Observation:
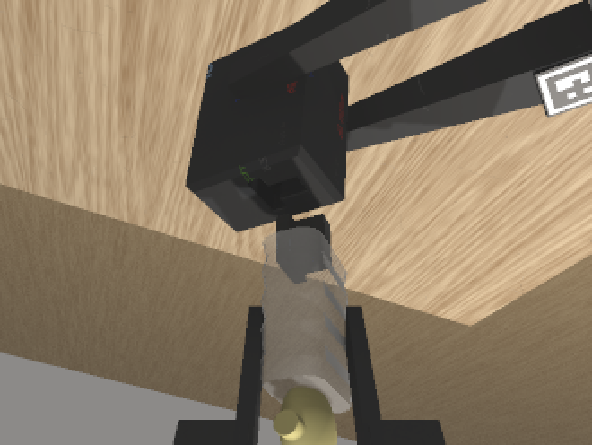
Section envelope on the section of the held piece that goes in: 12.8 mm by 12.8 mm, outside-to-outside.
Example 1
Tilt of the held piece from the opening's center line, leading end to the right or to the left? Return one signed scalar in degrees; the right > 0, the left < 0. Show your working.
Leading end at [306, 223]
50 mm back along its center line: [308, 387]
If it were straight, that would be at [294, 388]
The difference has a component of 13.2 px to the right
At about 4.05 px/mm, that's 13.2 / 4.05 = 3.3 mm
Its tail end leans asin(3.3 / 50) = 4° that way, so its leading end points to the left
Final answer: -4

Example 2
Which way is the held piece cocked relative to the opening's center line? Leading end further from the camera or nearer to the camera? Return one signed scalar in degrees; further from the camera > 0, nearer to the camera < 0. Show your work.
Leading end at [306, 223]
50 mm back along its center line: [308, 387]
If it were straight, that would be at [294, 388]
The difference has a component of 1.4 px nearer to the camera
At about 1.45 px/mm, that's 1.4 / 1.45 = 1.0 mm
Its tail end leans asin(1.0 / 50) = 1° that way, so its leading end points further from the camera
Final answer: 1

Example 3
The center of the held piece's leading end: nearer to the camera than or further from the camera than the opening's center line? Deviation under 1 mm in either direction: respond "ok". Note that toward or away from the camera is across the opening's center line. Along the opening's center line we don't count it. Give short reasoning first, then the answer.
Leading end at [306, 223], opening at [280, 191]
Gap along the axis ≈ 3.0 mm
Pushed straight in, it lands at [306, 214]
Its miss has a component of 21.2 px further from the camera
Scale that way ≈ 2.17 px/mm
Offset = 21.2 / 2.17 = 9.8 mm
Final answer: further

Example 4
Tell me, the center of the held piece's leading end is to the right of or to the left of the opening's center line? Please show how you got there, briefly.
Leading end at [306, 223], opening at [280, 191]
Gap along the axis ≈ 3.0 mm
Pushed straight in, it lands at [306, 214]
Its miss has a component of 27.7 px to the right
Scale that way ≈ 3.54 px/mm
Offset = 27.7 / 3.54 = 7.8 mm
Final answer: right

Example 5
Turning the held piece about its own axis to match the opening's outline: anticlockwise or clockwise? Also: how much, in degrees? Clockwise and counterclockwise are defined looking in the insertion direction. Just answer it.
8 degrees anticlockwise

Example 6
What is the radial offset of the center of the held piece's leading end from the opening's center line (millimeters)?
12.5
